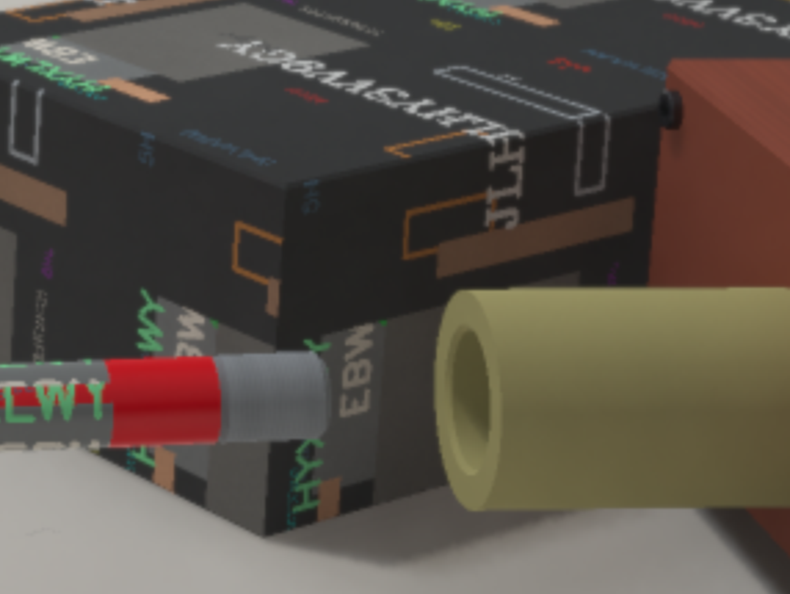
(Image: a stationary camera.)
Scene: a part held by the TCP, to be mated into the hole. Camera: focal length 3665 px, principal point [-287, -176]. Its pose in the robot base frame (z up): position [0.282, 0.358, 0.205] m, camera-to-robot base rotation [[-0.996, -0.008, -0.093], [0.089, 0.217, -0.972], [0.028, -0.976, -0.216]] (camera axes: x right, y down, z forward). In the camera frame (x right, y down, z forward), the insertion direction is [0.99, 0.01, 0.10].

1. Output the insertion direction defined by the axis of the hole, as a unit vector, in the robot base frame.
[-1.00, -0.01, 0.00]

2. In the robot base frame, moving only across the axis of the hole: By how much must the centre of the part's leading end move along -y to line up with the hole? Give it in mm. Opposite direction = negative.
-3.3

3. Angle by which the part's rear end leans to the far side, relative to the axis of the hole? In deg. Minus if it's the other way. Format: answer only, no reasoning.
0.8

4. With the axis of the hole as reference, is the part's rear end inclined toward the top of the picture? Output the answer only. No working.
No

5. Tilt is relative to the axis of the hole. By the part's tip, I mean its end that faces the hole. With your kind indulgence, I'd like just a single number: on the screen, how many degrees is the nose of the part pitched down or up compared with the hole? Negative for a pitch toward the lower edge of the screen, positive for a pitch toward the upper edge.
+1.9°

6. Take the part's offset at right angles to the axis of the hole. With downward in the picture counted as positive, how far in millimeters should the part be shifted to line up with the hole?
+0.8 mm

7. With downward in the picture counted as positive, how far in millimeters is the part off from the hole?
-0.8 mm

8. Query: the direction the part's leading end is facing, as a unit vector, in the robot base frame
[-1.00, -0.01, 0.04]
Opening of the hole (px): [467, 399]
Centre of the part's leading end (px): [322, 394]
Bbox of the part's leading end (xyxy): [313, 359, 331, 430]
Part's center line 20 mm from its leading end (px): [164, 401]
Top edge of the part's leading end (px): [320, 359]
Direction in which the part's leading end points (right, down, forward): [1.00, -0.03, 0.09]

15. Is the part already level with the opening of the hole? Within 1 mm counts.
No
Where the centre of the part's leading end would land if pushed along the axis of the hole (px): [459, 393]
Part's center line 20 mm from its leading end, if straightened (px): [164, 396]
